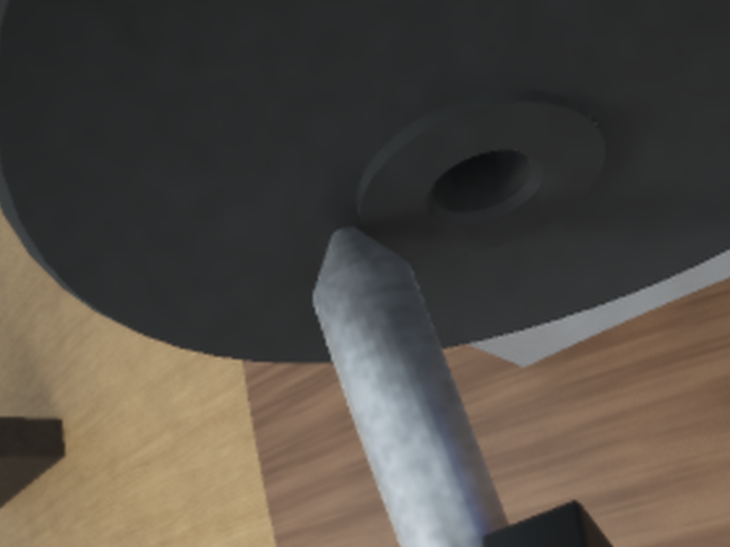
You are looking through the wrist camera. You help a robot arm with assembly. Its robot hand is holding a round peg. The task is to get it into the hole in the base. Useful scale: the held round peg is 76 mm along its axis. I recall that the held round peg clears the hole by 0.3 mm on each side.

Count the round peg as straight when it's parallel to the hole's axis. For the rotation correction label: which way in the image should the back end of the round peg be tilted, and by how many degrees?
Left, 2°

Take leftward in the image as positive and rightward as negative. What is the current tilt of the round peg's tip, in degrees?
2°

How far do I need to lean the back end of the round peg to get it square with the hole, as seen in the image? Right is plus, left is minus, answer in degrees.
-2°

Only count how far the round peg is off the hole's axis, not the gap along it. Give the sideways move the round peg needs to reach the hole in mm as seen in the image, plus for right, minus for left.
+15 mm

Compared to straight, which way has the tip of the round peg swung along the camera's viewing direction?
Toward the camera

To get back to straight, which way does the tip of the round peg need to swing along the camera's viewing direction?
Away from the camera

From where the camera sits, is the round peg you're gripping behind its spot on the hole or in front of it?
In front

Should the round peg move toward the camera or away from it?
away

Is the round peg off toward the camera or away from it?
toward
